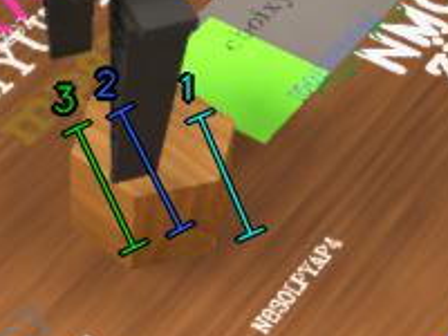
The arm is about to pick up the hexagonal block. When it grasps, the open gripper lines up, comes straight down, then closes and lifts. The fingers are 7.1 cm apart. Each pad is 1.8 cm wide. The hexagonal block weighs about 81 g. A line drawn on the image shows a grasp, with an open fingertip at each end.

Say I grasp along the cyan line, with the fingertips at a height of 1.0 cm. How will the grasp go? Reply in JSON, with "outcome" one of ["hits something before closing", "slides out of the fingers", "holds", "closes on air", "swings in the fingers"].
{"outcome": "slides out of the fingers"}
